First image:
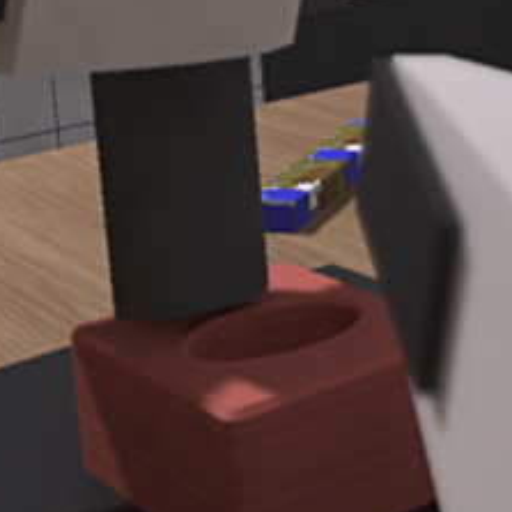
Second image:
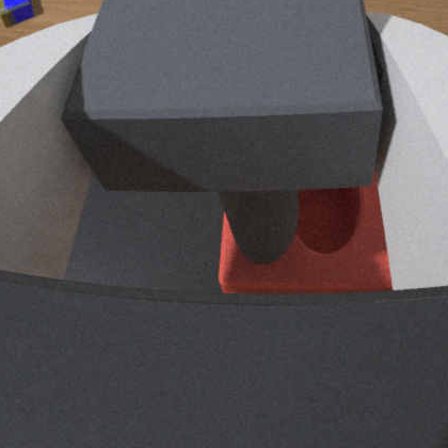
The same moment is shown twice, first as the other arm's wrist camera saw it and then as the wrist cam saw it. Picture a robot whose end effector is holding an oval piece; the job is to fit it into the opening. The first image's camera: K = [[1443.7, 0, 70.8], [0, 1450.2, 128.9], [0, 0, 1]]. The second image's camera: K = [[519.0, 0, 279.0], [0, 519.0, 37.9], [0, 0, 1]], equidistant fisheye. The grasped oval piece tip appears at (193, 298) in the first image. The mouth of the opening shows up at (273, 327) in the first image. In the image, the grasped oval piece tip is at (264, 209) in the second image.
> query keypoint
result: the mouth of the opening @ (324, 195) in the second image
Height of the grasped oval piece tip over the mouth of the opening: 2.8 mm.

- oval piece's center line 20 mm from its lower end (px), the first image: (183, 201)
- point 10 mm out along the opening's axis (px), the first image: (269, 278)
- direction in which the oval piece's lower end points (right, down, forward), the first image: [0.10, 0.98, 0.15]
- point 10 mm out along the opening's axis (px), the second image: (326, 180)
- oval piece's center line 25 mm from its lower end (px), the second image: (255, 165)
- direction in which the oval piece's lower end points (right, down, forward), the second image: [0.07, 0.72, 0.69]
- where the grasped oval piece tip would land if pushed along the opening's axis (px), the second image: (264, 213)
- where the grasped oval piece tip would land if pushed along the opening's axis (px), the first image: (194, 311)

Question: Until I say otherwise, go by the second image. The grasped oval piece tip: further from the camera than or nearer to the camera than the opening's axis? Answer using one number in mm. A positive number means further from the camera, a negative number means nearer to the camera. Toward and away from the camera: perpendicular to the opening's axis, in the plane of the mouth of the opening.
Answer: -7.0

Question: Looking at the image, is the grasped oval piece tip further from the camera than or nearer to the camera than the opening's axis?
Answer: nearer

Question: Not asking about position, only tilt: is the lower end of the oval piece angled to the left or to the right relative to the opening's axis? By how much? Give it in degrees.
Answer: right, 4 degrees

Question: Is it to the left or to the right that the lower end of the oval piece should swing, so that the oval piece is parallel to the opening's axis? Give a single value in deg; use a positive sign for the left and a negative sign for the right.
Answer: 4

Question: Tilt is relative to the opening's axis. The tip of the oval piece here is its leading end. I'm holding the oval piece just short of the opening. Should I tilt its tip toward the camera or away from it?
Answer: Away from the camera.

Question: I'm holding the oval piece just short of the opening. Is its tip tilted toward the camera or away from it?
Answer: Toward the camera.

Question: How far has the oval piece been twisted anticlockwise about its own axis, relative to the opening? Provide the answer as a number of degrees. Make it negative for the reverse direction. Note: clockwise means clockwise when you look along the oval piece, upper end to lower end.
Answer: 1

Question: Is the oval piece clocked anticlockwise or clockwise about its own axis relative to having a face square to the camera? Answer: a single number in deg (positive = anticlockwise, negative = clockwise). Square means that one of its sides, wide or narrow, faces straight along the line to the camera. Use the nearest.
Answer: -11
